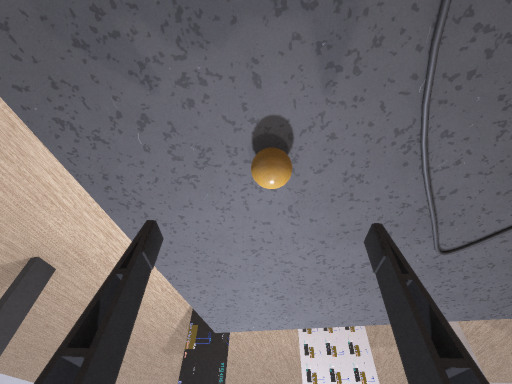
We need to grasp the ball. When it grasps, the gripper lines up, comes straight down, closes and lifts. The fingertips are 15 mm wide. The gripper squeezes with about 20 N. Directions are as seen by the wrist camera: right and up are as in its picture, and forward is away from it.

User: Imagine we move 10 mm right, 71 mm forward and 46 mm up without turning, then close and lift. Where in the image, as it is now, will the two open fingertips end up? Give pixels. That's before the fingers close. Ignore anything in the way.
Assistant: [205, 157] and [341, 158]

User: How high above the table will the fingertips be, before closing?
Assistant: 18 mm

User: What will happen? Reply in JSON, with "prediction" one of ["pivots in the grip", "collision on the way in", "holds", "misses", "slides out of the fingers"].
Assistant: {"prediction": "holds"}

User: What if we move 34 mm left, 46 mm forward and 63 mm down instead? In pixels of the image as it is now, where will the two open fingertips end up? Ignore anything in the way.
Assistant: [135, 311] and [289, 315]

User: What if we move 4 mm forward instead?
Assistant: [162, 228] and [364, 231]
